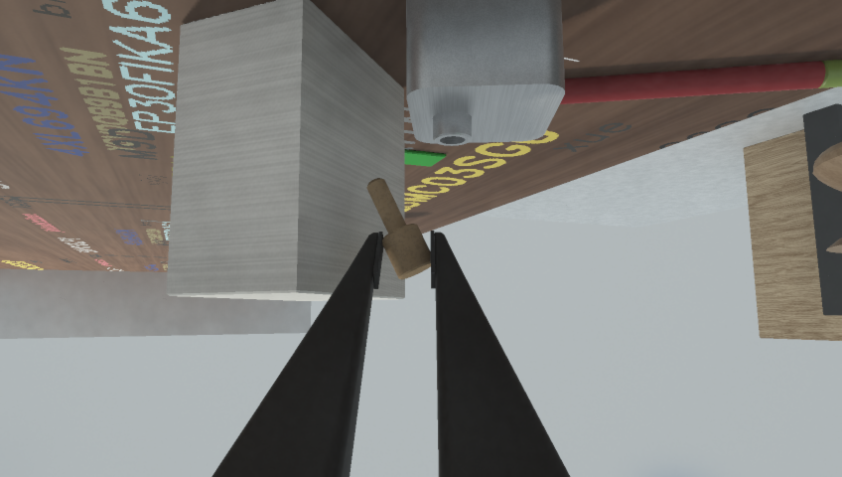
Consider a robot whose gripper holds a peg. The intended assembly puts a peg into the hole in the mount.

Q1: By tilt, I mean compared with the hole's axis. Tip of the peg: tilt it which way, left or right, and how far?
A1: 25° to the right
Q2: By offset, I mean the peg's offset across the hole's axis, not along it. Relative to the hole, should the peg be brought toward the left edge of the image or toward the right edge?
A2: It should be brought toward the right edge.
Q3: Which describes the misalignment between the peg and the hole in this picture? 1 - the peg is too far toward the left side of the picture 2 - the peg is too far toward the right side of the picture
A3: 1
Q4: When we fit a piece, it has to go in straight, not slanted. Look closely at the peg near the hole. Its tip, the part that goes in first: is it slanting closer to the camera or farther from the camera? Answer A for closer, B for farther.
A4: B
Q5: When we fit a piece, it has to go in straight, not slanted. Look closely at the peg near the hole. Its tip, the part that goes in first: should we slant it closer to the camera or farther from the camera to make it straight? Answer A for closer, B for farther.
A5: A
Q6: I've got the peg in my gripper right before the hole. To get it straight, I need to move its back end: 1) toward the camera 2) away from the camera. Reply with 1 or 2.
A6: 2
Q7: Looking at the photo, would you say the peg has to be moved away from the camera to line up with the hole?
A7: No
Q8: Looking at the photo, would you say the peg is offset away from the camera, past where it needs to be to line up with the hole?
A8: Yes
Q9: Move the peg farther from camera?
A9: No
